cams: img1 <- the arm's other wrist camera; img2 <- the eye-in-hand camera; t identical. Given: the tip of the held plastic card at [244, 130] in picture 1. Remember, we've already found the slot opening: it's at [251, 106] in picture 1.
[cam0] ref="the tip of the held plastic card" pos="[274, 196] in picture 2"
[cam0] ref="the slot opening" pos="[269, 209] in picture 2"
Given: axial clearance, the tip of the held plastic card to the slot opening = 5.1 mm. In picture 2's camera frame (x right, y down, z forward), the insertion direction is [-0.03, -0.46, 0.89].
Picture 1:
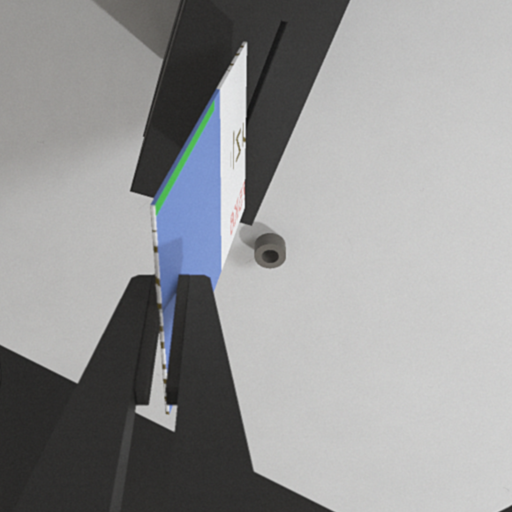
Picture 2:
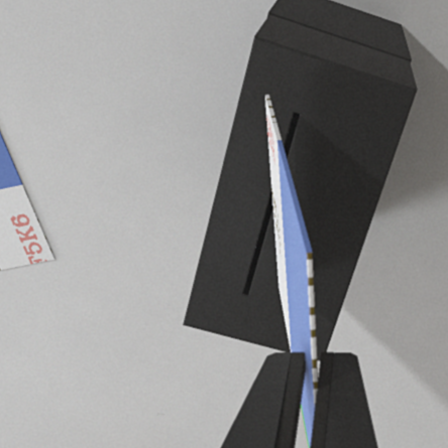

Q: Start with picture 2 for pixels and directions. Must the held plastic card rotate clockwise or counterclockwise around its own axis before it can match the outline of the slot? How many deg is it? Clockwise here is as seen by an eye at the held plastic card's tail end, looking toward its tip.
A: clockwise, 18°
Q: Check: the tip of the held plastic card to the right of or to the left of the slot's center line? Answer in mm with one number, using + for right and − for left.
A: 0.3
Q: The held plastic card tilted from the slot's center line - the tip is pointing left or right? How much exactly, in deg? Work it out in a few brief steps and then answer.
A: Tip at [274, 196]
50 mm back along its center line: [294, 290]
If it were straight, that would be at [250, 281]
The difference has a component of 44.2 px right
At about 4.88 px/mm, that's 44.2 / 4.88 = 9.1 mm
Its tail end leans asin(9.1 / 50) = 10° that way, so its tip points left
So: left, 10°
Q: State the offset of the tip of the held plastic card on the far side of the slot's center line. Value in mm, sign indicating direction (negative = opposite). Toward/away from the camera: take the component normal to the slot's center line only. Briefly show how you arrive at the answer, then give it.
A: Picture 2: tip at [274, 196], slot at [269, 209]
Picture 1: tip at [244, 130], slot at [251, 106]
Let g be the gap along the axis, d the offset away from picture 2's camera, and s the offset to the right in picture 2
s ≈ 0.3 mm
In picture 2 it looks -3.4 mm out along the axis: 0.38 g + 0.93 d = -3.4
In picture 1 it looks 7.1 mm out along the axis: 0.46 g - 0.85 d - 0.27 s = 7.1
Solving: g = 5.0 mm, d = -5.7 mm
So: -5.7
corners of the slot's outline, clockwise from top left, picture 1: [280, 23], [285, 25], [226, 178], [221, 176]
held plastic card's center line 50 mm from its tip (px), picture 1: [204, 222]
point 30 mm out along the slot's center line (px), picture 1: [250, 159]
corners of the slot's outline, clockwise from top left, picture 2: [293, 115], [299, 117], [248, 293], [243, 292]
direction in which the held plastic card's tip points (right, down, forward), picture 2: [-0.20, -0.49, 0.85]
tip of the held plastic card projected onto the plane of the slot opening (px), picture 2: [276, 190]
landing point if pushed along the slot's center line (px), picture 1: [244, 122]
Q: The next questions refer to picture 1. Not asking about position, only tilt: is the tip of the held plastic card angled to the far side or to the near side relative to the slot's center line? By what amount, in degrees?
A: far side, 3°
